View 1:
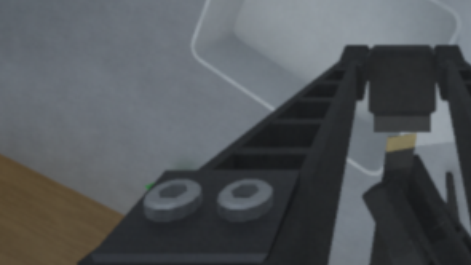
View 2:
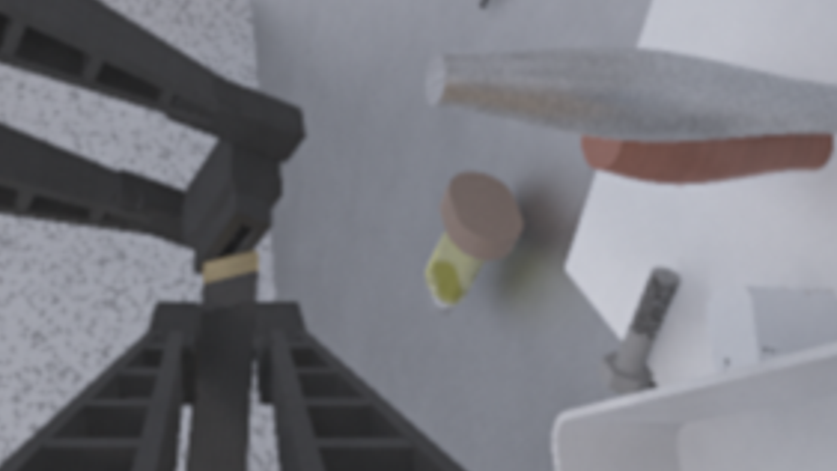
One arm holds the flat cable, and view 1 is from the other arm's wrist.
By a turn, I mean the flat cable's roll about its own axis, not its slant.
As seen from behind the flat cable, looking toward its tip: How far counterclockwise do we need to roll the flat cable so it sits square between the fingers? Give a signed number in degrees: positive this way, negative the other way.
-27
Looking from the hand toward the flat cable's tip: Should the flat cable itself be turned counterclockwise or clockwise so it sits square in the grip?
clockwise
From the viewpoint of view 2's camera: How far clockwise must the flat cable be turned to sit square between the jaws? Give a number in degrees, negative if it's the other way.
27
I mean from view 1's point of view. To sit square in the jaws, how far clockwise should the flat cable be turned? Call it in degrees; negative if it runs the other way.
-27
